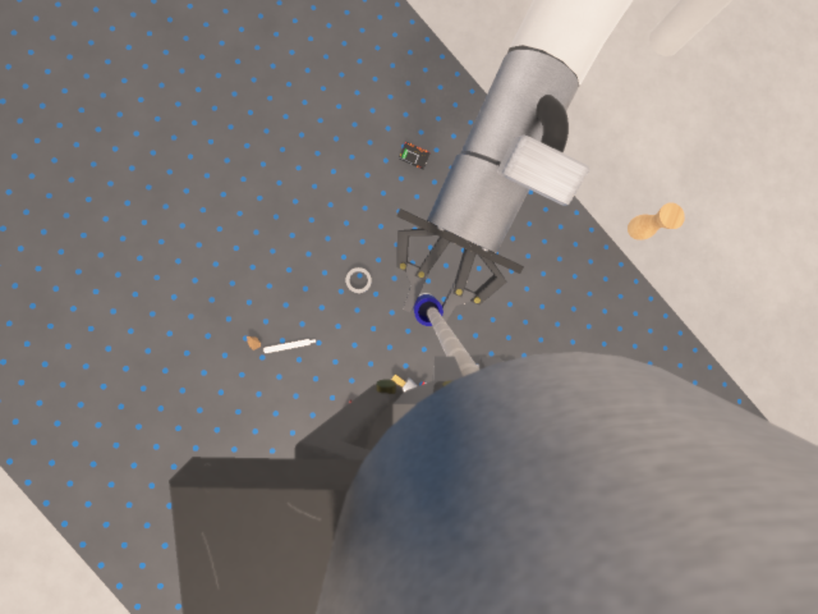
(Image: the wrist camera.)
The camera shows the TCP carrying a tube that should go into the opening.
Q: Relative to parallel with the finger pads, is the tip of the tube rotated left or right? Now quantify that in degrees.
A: 0°

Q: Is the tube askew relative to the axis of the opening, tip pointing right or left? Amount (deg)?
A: 0°

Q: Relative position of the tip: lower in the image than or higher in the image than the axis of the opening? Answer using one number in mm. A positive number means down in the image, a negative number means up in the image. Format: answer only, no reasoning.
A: 0.1

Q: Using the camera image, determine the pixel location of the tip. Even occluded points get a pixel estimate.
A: (432, 312)

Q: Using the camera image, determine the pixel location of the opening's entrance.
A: (428, 312)

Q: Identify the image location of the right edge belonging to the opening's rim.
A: (439, 312)

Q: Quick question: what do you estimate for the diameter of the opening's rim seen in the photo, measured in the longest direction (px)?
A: 21 px

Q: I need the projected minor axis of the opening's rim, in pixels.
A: 21 px

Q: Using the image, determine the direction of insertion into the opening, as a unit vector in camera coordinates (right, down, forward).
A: [-0.01, -0.11, 0.99]

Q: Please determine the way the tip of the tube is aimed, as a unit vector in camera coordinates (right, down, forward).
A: [-0.01, -0.11, 0.99]

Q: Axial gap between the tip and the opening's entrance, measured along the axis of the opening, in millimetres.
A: Unclear from nearly end-on: roughly 0 to 25 mm. A look from the side would settle it.

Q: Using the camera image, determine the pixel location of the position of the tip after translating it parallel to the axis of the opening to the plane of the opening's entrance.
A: (432, 312)

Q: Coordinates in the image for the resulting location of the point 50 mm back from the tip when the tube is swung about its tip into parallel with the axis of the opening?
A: (439, 324)

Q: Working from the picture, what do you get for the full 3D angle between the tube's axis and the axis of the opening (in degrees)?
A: 0°
